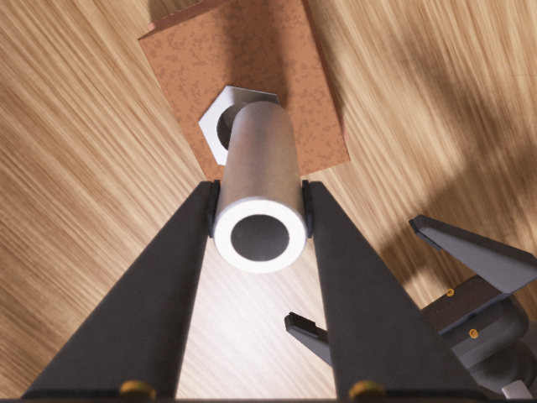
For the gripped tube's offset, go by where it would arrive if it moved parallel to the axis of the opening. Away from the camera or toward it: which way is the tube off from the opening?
toward
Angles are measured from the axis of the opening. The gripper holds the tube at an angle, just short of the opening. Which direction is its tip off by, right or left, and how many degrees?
Left, 2.0 degrees
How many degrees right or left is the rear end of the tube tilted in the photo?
2.0° right.
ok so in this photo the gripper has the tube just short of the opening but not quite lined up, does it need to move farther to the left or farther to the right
farther to the left
